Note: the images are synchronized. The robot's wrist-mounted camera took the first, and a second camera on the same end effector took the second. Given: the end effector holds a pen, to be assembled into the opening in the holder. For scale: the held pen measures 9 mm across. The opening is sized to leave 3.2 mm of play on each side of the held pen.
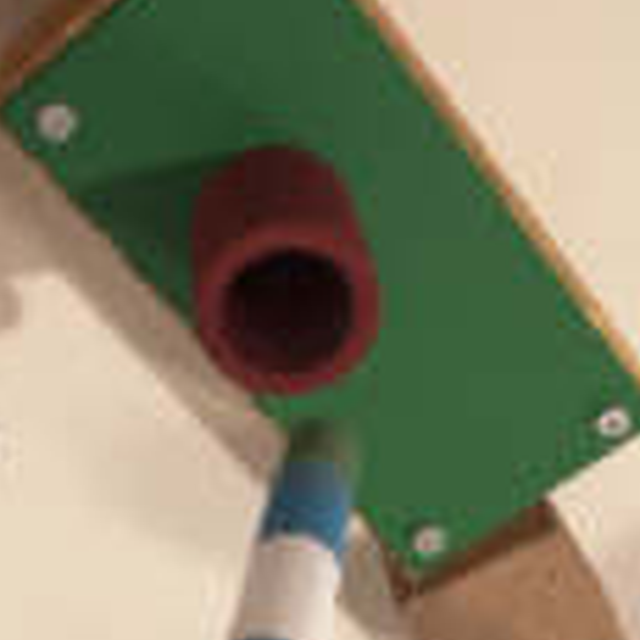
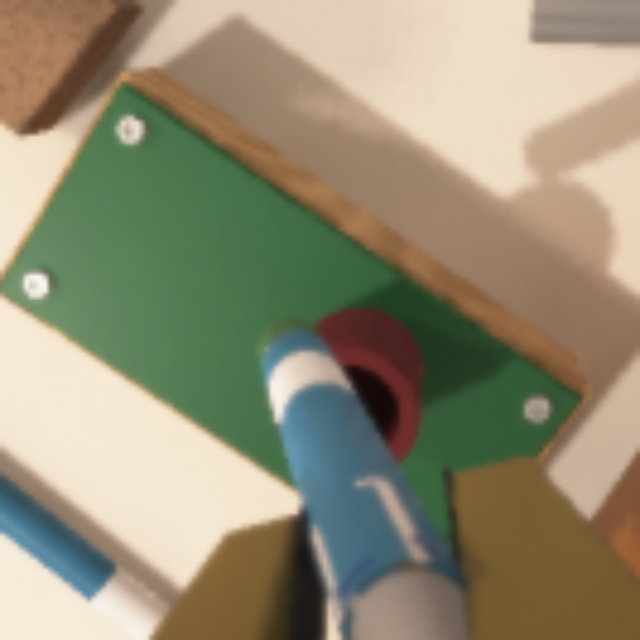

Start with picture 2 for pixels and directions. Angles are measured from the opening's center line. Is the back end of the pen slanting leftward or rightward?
It slants rightward.

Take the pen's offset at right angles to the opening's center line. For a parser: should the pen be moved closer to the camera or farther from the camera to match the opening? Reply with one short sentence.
It should be moved farther from the camera.

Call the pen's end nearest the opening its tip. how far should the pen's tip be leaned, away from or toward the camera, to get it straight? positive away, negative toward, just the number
-7°

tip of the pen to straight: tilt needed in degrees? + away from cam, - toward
-7°

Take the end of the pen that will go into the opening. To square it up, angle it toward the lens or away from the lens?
Toward the lens

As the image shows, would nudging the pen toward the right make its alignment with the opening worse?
No

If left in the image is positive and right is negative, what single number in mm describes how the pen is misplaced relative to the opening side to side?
+11 mm
